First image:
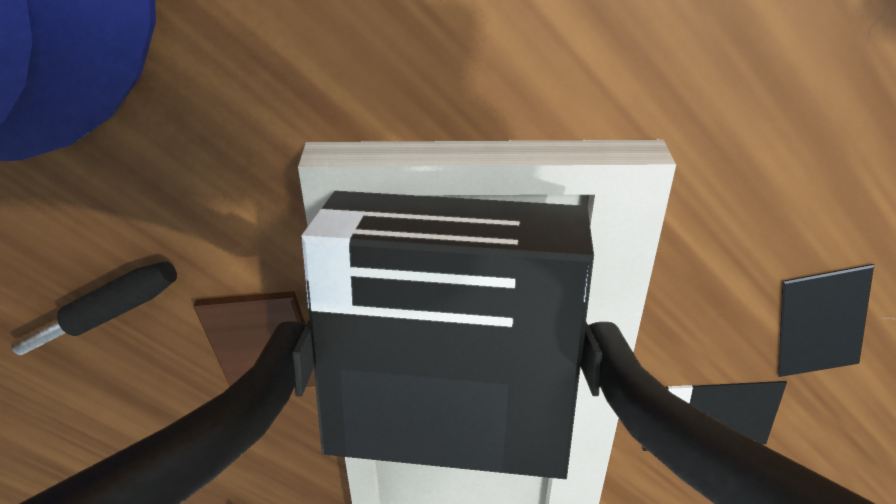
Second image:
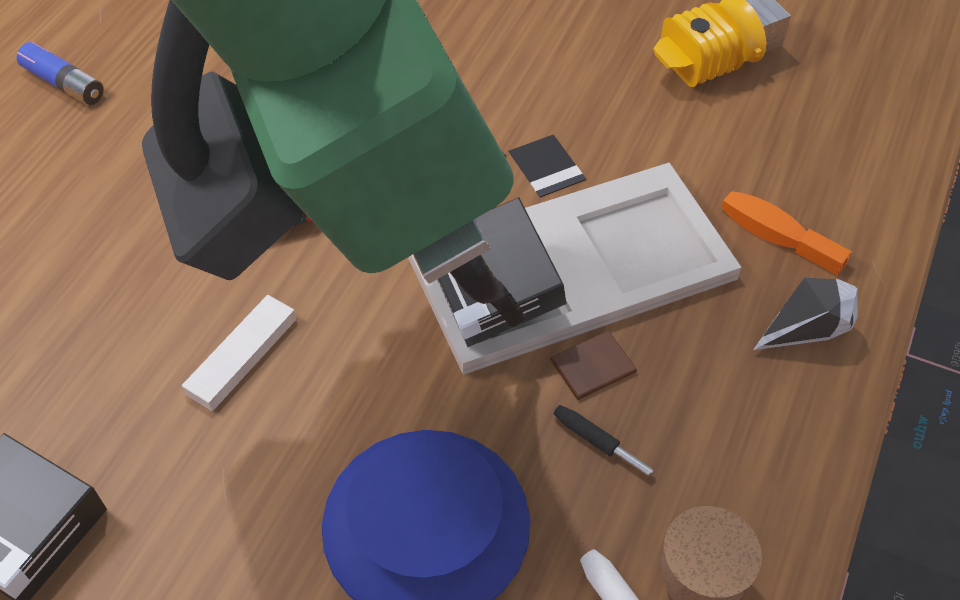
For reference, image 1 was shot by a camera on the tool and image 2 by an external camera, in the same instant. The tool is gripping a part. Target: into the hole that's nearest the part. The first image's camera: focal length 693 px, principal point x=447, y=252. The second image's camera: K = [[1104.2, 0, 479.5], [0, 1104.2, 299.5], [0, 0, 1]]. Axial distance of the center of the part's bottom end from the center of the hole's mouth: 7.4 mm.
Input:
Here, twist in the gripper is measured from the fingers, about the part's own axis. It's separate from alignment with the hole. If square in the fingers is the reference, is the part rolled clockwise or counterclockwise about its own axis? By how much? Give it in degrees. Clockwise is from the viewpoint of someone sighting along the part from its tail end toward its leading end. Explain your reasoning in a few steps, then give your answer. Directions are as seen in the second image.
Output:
Across its leading end, its midline runs from x=449, y=302 to x=543, y=262
Square in the fingers, that would run from x=449, y=303 to x=542, y=261
So it's rolled about 1° clockwise
Answer: 1° clockwise
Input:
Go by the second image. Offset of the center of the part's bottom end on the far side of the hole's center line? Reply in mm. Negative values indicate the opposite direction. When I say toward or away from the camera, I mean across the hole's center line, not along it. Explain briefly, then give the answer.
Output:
The second image: leading end at x=496, y=282, hole at x=500, y=286
The first image: leading end at x=456, y=304, hole at x=466, y=291
Let g be the gap along the axis, d the offset away from the second image's camera, and s the offset to the right in the second image
s ≈ -1.8 mm
In the second image it looks 1.9 mm out along the axis: 0.59 g + 0.8 d = 1.9
In the first image it looks -2.0 mm across the axis (right is positive): 0.9 d - 0.44 s = -2.0
Solving: g = 7.4 mm, d = -3.1 mm
Answer: -3.1
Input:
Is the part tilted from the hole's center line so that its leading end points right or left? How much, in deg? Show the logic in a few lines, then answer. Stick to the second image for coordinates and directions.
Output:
Leading end at x=496, y=282
20 mm back along its center line: x=490, y=262
If it were straight, that would be at x=497, y=254
The difference has a component of 6.0 px left
At about 2.37 px/mm, that's 6.0 / 2.37 = 2.5 mm
Its tail end leans asin(2.5 / 20) = 7° that way, so its leading end points right
Answer: 7° right
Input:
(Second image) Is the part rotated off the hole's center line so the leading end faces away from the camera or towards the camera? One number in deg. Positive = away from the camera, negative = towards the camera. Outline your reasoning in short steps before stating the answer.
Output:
If it were straight, the part would be seen about 37° from end-on
It's seen about 26° from end-on
Its tail end leans 37 - 26 = 11° towards the camera, so its leading end points away from the camera
Answer: 11
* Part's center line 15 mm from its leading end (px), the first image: x=447, y=347
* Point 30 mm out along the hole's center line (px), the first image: x=470, y=403
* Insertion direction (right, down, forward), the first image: [0.00, -0.62, 0.79]
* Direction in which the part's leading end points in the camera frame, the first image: [0.13, -0.45, 0.89]
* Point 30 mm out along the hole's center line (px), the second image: x=501, y=244
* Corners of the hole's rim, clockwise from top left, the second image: x=430, y=263, x=528, y=232, x=572, y=310, x=470, y=345
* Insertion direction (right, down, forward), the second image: [0.00, 0.58, 0.81]
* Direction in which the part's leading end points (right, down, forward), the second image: [0.13, 0.41, 0.90]
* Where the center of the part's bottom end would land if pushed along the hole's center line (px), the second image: x=496, y=292
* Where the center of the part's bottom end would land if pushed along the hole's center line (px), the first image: x=456, y=280
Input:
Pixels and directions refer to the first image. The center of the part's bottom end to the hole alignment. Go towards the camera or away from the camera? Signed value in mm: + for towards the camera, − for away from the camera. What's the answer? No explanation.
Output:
-2.9
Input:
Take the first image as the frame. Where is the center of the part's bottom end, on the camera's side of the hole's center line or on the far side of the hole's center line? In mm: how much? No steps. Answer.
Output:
2.9 mm to the camera's side
